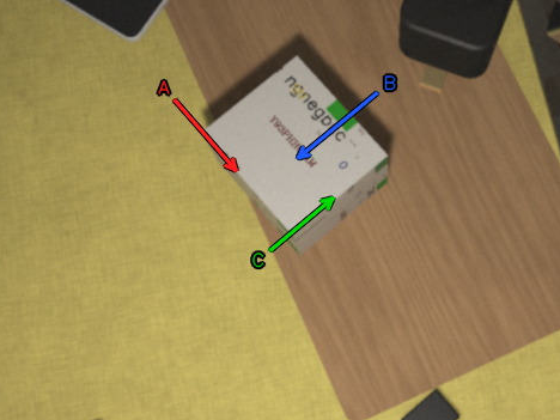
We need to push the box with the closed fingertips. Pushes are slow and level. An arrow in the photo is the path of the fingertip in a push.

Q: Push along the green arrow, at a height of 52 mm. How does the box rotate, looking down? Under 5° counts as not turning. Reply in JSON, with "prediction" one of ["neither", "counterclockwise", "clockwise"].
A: {"prediction": "counterclockwise"}

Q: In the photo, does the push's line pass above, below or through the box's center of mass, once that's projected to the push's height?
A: Below it

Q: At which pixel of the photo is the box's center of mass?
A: (298, 158)
